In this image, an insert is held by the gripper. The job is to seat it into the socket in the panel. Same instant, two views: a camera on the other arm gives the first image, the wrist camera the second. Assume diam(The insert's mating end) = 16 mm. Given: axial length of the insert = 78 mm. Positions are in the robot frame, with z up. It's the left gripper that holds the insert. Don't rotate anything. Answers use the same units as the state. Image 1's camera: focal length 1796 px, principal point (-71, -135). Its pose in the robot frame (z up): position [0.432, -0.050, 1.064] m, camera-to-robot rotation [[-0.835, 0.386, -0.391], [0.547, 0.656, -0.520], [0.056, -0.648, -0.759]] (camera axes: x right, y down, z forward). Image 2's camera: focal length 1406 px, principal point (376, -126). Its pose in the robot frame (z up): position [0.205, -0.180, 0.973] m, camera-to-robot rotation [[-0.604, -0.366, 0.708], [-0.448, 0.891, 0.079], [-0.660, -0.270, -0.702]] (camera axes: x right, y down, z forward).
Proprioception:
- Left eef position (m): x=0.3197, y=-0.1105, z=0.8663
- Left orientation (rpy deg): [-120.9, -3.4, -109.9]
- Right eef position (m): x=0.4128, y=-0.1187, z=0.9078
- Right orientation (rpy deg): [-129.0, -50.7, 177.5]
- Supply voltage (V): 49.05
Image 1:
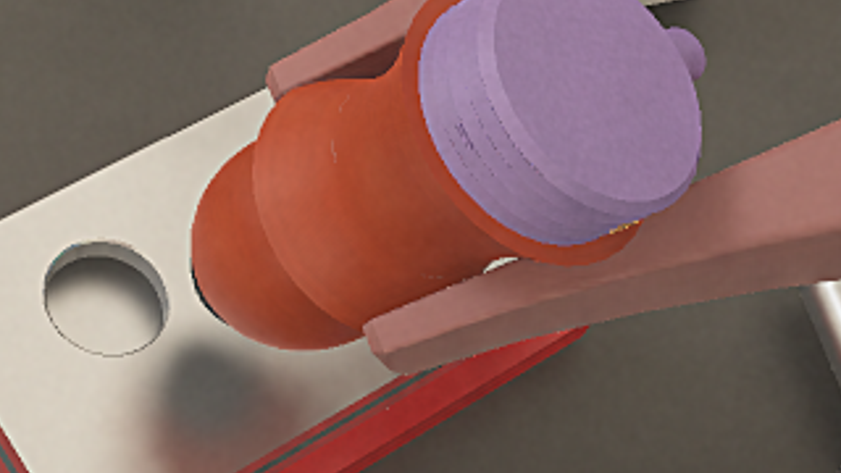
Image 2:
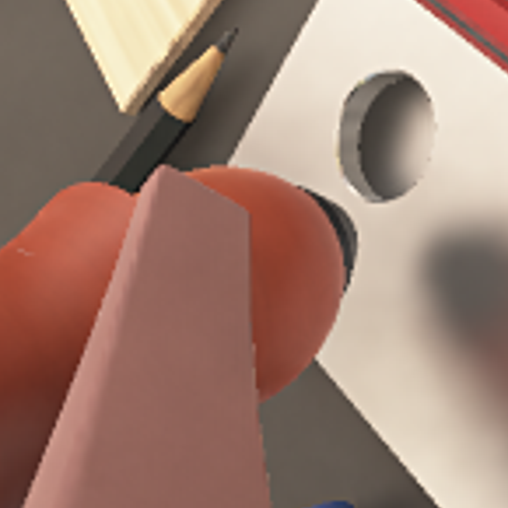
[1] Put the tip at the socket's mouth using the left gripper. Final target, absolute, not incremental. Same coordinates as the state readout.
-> x=0.3297, y=-0.1218, z=0.8542

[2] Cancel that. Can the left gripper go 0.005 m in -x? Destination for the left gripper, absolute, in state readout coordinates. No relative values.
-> x=0.3147, y=-0.1105, z=0.8663
